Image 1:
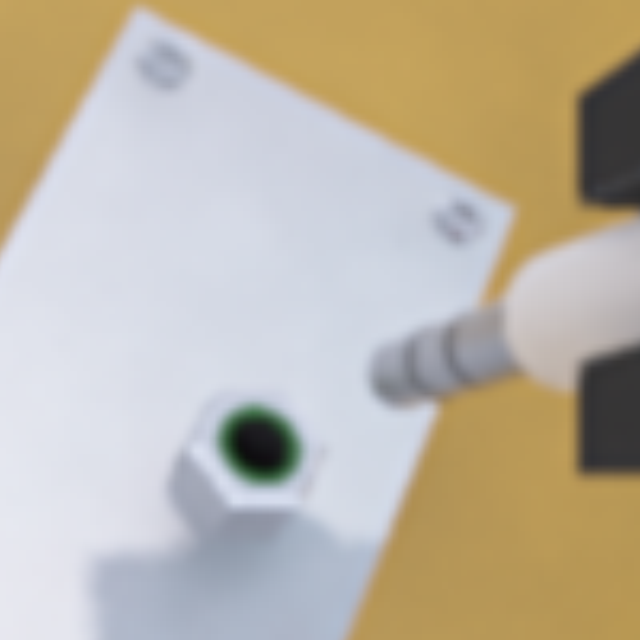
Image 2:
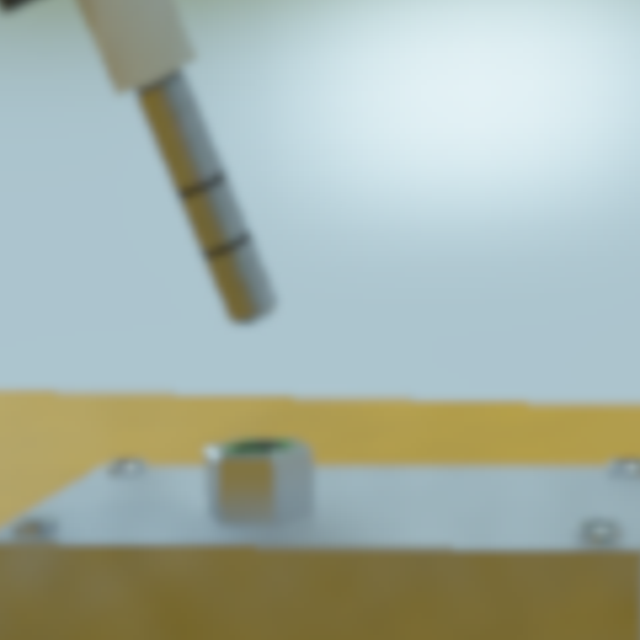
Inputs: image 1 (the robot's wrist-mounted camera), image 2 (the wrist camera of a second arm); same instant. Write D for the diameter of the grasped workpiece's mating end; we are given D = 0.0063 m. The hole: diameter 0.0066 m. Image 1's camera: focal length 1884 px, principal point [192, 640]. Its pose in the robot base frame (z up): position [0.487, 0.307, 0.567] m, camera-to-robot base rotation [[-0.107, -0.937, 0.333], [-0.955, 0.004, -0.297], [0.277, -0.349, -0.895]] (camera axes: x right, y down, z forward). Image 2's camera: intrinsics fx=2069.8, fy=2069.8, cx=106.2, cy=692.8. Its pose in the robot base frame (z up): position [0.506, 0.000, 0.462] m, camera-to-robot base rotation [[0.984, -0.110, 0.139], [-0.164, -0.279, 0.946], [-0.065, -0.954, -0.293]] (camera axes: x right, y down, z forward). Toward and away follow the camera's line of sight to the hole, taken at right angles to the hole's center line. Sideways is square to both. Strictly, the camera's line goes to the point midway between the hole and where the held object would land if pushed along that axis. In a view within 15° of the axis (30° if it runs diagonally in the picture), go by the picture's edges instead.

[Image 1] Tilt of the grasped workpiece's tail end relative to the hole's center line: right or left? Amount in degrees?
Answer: right, 14°
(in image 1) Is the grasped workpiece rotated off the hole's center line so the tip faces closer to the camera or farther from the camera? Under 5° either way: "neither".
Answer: farther
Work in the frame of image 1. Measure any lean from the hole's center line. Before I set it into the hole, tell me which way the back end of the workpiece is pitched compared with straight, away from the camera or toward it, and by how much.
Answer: Toward the camera by 15°
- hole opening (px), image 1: [259, 445]
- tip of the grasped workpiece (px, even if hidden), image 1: [396, 375]
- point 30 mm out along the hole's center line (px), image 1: [374, 281]
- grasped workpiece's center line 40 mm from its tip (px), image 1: [639, 297]
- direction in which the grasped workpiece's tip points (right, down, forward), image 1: [-0.31, 0.00, 0.95]
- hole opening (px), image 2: [257, 446]
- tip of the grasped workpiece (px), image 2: [257, 317]
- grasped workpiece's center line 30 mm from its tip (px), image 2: [156, 75]
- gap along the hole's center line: 16.6 mm
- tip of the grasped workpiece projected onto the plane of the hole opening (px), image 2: [263, 457]
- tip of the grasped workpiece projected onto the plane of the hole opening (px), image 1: [331, 457]
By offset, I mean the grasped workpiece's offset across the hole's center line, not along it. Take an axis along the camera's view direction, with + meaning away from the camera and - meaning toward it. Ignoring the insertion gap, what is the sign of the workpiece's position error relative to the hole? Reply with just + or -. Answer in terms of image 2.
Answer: -
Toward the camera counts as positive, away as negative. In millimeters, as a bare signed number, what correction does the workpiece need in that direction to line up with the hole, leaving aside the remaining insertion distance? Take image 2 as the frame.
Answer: -7.3
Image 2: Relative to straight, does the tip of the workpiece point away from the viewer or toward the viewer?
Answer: away
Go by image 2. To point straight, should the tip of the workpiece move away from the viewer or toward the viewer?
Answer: toward
